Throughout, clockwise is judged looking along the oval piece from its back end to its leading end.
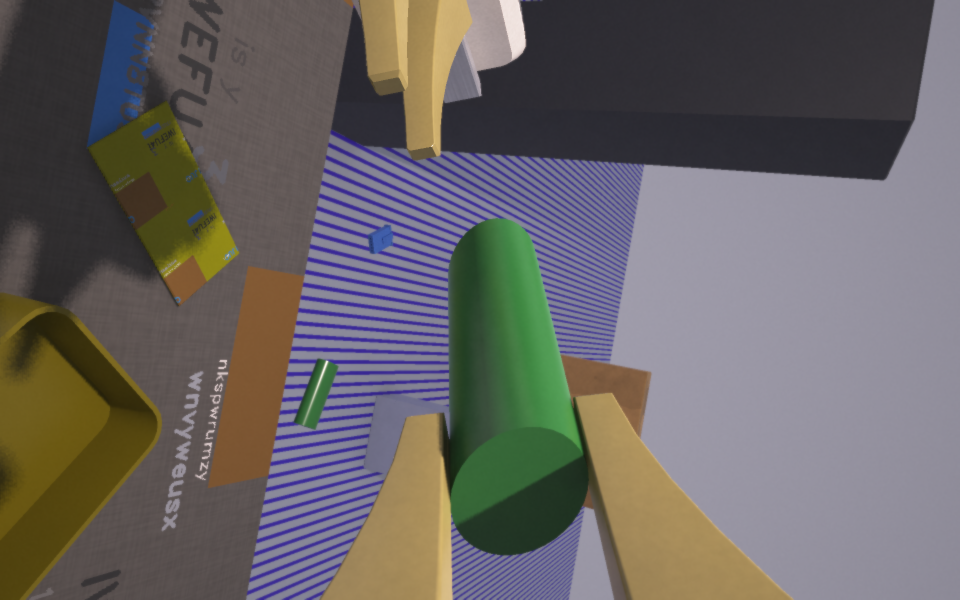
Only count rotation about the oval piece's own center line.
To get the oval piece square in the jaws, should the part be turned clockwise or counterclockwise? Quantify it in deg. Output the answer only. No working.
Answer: Counterclockwise, 17 degrees

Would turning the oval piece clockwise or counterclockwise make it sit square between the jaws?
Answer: Counterclockwise
